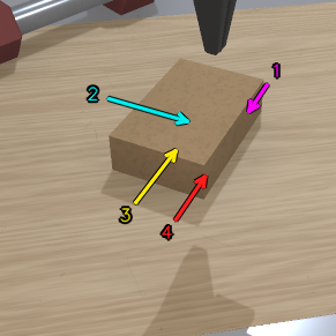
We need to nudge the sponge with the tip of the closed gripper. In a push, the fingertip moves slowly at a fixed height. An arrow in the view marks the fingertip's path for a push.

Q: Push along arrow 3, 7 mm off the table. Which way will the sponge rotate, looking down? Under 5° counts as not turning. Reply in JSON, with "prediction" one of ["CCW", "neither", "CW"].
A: {"prediction": "neither"}
